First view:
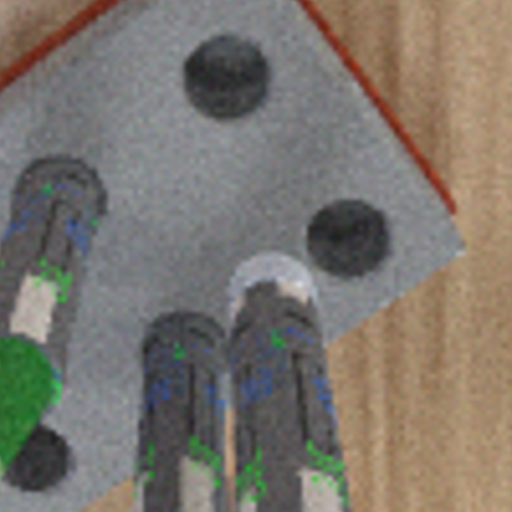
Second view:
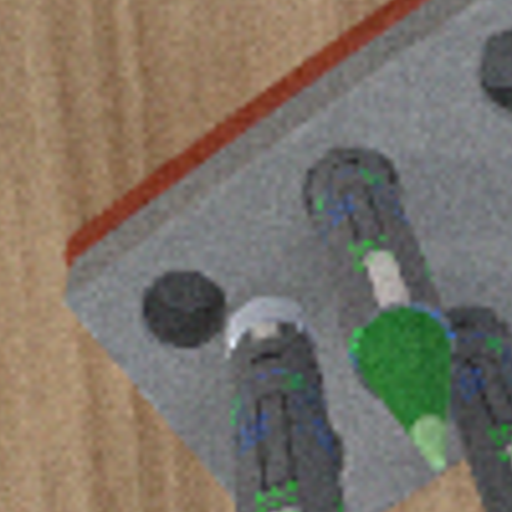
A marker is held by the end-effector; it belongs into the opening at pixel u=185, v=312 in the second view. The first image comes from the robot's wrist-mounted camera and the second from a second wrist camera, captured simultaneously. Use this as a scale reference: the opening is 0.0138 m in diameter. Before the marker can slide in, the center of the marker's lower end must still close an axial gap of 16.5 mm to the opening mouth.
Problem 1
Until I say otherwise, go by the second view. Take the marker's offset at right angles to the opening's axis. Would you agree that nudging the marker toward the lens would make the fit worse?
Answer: Yes
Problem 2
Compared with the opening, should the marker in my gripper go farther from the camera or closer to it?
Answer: It should go farther from the camera.
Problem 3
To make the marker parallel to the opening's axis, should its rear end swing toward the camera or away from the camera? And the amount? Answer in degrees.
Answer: 0°
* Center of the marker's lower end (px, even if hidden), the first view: [270, 290]
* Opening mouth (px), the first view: [348, 241]
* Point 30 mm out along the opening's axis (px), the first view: [365, 309]
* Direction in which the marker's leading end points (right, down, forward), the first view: [0.00, -0.46, 0.89]
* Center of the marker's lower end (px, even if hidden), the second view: [270, 333]
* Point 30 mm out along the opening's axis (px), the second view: [182, 382]
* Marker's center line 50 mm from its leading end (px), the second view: [286, 478]
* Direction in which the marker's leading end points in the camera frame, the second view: [0.00, -0.46, 0.89]
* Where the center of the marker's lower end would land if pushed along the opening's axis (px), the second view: [266, 297]
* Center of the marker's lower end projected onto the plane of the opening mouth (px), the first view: [266, 254]
